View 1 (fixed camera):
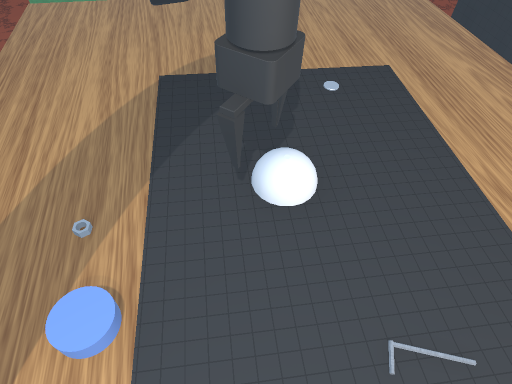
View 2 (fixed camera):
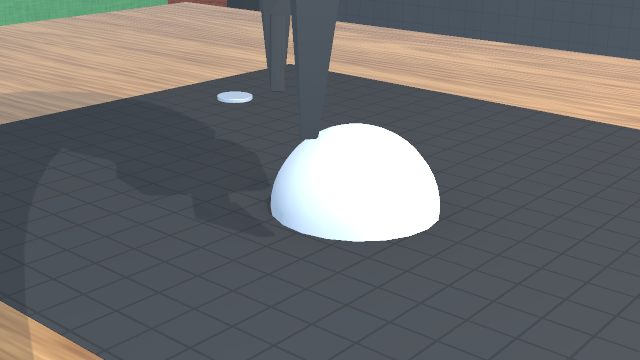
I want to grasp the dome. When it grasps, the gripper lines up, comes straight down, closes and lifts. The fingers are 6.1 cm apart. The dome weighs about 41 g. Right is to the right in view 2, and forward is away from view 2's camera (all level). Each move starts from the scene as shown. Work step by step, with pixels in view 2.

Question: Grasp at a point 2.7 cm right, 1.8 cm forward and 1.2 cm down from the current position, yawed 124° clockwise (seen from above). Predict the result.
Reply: Open fingertips: (291, 123) and (446, 143)
Their height above the table: 2.9 cm
Way in: clear.
The fingers overlap it by 0.3 cm from their tips.
They meet a corner or a slope.
That's too steep for friction to hold.
Answer: It slips out as the fingers close.

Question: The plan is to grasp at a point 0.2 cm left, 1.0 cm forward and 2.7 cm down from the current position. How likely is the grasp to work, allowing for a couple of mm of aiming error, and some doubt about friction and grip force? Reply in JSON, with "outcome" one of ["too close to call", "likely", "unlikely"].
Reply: Open fingertips: (274, 153) and (301, 206)
Their height above the table: 1.4 cm
Way in: clear.
The fingers overlap it by 0.8 cm from their tips.
They only catch its edge, so the first finger pushes it aside.
Answer: {"outcome": "unlikely"}

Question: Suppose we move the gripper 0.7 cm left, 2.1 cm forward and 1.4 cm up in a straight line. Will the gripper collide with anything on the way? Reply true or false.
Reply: Path of the gripper's tip: (291, 111) to (274, 60)
Height above the table: 4.1 cm to 5.5 cm
Nothing is in the way.
Answer: false

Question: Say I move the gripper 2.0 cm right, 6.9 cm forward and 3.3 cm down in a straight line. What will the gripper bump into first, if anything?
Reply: Path of the gripper's tip: (291, 111) to (341, 147)
Height above the table: 4.1 cm to 0.8 cm
After 3.4 cm, a finger hits the dome at (338, 152).
Answer: The dome
